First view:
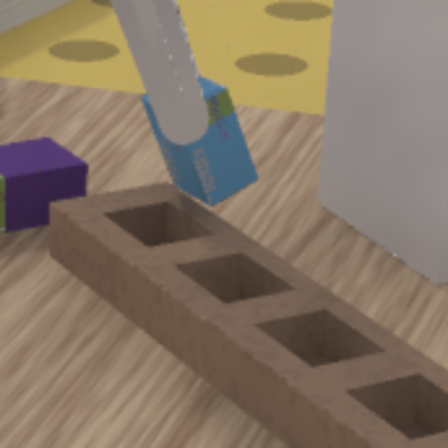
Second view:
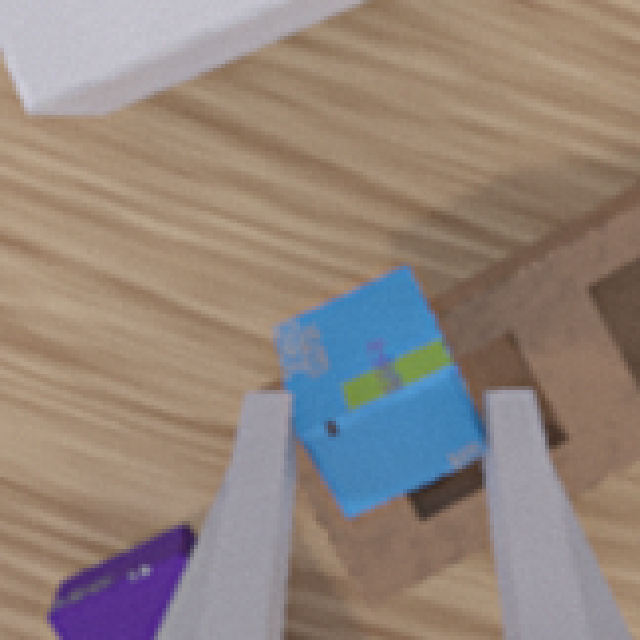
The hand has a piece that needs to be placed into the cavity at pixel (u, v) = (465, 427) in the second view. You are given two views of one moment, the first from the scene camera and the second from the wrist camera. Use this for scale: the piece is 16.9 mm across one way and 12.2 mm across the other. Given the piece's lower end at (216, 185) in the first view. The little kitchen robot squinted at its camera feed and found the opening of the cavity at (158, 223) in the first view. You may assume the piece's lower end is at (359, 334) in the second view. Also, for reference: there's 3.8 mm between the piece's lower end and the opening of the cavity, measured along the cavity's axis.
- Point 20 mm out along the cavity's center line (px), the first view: (161, 132)
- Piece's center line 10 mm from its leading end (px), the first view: (202, 144)
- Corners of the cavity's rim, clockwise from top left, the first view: (101, 213), (168, 201), (216, 234), (148, 247)
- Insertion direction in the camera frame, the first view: [0.01, 0.85, 0.52]
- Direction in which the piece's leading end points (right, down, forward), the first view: [0.37, 0.75, 0.55]
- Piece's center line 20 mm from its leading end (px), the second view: (393, 430)
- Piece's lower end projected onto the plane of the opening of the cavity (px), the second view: (356, 329)
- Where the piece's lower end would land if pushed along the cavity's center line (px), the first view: (215, 201)
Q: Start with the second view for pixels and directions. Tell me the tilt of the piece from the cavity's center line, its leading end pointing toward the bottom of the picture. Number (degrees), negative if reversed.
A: -21
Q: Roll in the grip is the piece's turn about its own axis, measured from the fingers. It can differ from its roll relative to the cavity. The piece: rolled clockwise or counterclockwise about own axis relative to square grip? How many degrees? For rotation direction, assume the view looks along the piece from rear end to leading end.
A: Counterclockwise, 23°
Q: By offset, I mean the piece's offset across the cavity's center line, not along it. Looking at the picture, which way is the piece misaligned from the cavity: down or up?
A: Up
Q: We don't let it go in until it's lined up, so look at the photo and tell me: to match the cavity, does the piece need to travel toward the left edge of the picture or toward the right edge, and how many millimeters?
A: Toward the right edge, 12.9 mm
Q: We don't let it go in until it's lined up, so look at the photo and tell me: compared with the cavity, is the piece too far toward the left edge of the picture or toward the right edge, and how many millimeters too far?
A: Toward the left edge, 12.9 mm
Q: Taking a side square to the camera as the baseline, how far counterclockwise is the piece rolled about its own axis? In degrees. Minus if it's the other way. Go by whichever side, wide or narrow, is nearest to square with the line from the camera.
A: 8
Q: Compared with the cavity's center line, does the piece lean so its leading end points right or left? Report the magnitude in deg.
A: Left, 5°
